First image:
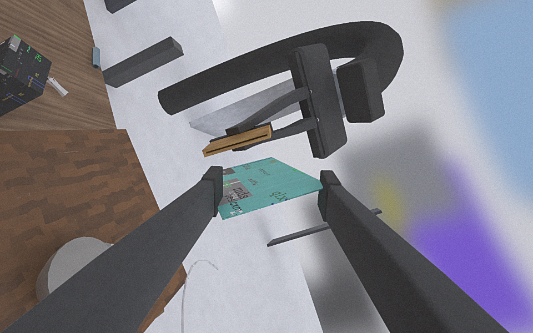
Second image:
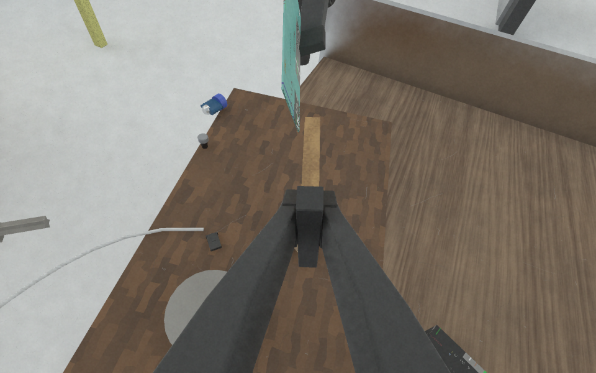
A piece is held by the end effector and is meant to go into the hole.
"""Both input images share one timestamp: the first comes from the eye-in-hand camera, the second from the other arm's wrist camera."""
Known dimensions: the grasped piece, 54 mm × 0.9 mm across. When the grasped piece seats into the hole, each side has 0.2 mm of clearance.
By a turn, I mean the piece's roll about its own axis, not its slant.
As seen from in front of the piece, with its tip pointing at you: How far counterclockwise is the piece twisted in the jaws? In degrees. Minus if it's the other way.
-13
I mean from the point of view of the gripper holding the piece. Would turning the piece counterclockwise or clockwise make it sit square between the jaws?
Clockwise
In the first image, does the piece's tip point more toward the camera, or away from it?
Away
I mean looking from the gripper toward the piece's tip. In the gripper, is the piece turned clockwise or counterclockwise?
Counterclockwise
